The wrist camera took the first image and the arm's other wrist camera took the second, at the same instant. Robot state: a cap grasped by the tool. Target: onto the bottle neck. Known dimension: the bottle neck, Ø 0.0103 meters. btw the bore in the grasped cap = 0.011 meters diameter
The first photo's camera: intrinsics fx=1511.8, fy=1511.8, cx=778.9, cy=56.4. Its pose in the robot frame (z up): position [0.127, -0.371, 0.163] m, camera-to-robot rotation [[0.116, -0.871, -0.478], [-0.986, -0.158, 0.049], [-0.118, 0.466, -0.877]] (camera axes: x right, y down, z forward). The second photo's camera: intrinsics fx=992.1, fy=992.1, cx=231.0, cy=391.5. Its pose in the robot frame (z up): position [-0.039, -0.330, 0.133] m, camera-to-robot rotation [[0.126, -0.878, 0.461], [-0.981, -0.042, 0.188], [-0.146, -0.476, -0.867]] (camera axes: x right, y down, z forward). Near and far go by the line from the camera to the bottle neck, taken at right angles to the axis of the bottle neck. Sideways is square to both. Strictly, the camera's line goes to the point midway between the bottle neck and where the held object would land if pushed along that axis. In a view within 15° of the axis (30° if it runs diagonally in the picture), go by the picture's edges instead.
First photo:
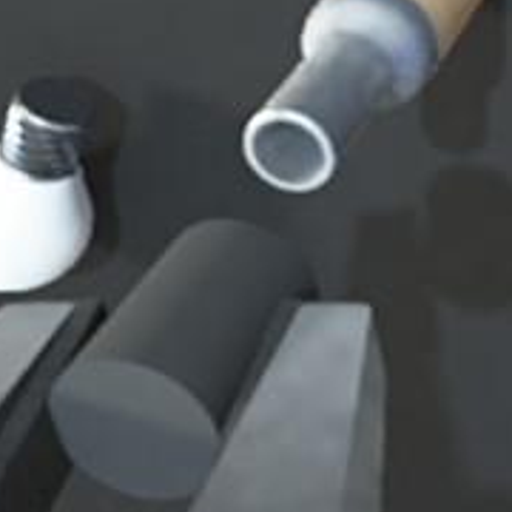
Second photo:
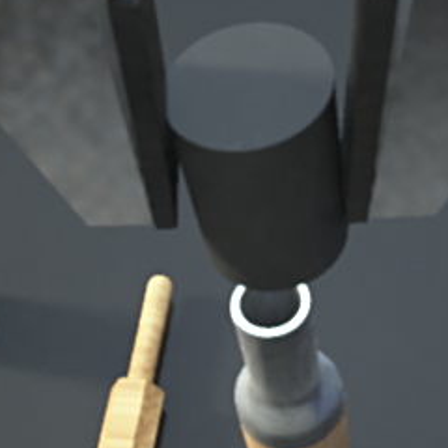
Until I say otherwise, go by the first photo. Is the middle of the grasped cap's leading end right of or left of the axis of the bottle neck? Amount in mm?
Right, 4.5 mm
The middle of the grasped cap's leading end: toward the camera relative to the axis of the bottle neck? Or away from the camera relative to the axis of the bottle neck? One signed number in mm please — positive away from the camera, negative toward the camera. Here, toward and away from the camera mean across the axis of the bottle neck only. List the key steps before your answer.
The first photo: leading end at (245, 283), bottle neck at (288, 152)
The second photo: leading end at (276, 233), bottle neck at (270, 302)
Let g be the gap along the axis, d the offset away from the first photo's camera, and s the offset to the right in the first photo
s ≈ 4.5 mm
In the first photo it looks 13.0 mm out along the axis: 0.64 g + 0.77 d - 0.02 s = 13.0
In the second photo it looks 7.3 mm out along the axis: 0.56 g - 0.57 d - 0.6 s = 7.3
Solving: g = 19.0 mm, d = 1.2 mm
=> 1.2
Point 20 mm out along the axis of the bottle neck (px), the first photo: (207, 257)
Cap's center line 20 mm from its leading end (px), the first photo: (146, 415)
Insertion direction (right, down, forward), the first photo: [0.12, -0.47, 0.88]
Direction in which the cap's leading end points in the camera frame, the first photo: [0.13, -0.46, 0.88]
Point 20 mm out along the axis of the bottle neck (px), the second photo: (250, 202)
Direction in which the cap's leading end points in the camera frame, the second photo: [0.16, 0.48, 0.86]
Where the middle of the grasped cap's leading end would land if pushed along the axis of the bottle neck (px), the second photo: (292, 325)
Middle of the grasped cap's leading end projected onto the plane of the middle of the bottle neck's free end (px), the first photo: (317, 182)
